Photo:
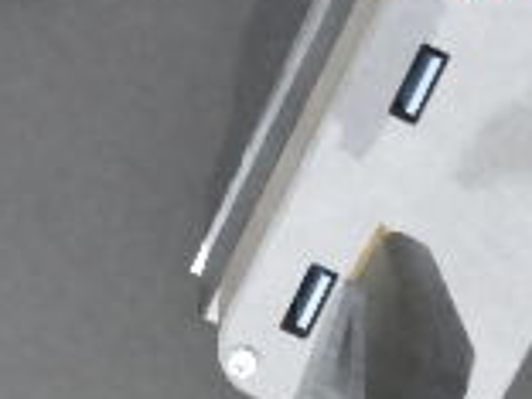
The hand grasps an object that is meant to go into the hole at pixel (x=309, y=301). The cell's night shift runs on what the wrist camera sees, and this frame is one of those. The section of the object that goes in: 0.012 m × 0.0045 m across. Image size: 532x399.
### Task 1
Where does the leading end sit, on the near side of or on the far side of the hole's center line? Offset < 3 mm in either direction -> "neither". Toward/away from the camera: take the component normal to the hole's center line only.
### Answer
near side
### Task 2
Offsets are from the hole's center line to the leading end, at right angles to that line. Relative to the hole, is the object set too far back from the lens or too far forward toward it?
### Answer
Too far forward toward the lens, 13 mm.
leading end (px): (372, 264)
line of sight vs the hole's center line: 19.9 degrees
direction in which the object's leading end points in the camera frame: [-0.09, -0.26, 0.96]
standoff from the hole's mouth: 26 mm
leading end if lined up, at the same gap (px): (318, 363)
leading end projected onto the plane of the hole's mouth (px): (357, 213)
